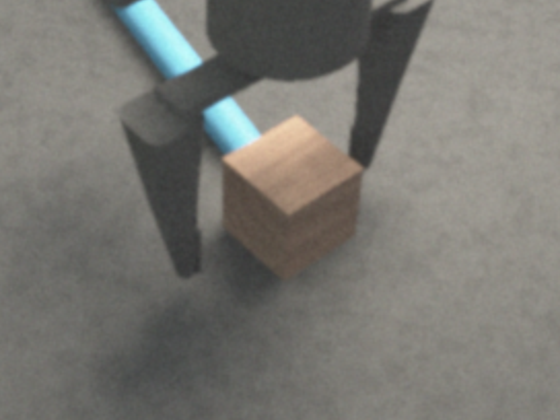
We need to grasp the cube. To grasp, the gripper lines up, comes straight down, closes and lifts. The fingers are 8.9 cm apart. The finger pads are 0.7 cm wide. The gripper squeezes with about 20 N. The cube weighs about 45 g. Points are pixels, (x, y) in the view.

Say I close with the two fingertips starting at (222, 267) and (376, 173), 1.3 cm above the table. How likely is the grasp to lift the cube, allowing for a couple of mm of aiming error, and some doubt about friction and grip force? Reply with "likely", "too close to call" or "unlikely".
likely
